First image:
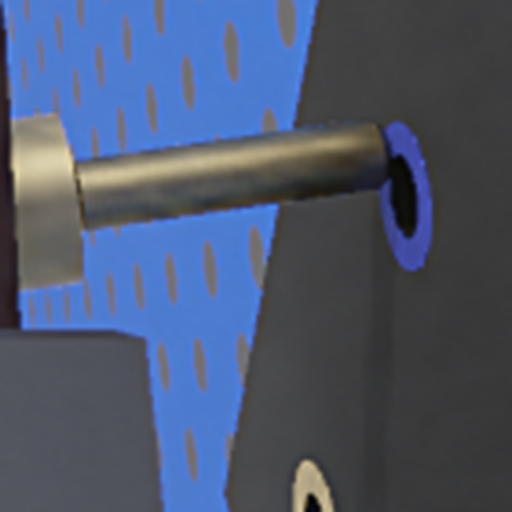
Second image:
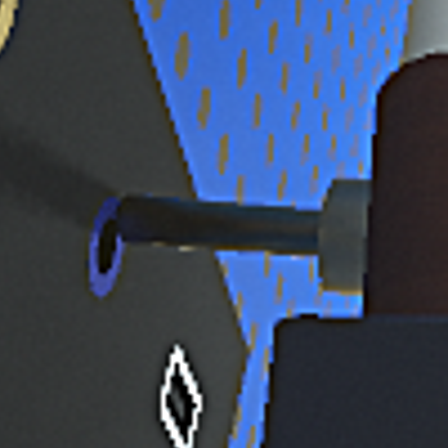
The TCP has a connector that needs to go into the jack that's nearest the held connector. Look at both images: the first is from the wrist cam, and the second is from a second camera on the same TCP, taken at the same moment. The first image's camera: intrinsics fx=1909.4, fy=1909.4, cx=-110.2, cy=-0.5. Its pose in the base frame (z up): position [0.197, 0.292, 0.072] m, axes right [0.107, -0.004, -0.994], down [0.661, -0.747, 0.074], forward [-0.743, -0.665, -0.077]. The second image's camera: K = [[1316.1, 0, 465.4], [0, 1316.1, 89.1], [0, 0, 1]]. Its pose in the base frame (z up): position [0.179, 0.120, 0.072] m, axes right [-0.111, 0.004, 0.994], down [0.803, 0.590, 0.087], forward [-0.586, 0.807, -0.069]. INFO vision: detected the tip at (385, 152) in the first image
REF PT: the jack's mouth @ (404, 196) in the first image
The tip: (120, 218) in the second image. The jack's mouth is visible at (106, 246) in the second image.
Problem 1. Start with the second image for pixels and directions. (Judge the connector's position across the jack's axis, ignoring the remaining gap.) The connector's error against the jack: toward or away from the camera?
Away
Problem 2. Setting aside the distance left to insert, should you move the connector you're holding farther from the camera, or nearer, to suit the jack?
Nearer
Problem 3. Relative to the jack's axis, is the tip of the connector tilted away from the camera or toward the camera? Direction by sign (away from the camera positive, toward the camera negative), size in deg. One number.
+4
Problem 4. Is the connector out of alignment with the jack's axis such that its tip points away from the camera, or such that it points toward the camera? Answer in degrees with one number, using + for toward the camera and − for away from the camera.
-4
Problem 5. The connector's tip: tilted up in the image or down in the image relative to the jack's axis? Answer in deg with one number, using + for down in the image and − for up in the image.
+1
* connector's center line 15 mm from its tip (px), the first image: (120, 190)
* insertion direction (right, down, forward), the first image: [0.99, -0.07, 0.08]
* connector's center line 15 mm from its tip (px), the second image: (296, 232)
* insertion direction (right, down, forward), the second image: [-0.99, -0.09, 0.07]
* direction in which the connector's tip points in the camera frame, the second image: [-0.99, -0.06, 0.13]
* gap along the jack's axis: 0.2 mm
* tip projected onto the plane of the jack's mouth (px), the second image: (117, 217)
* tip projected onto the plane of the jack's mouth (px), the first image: (389, 151)
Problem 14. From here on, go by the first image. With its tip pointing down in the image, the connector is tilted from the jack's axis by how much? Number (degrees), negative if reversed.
-3
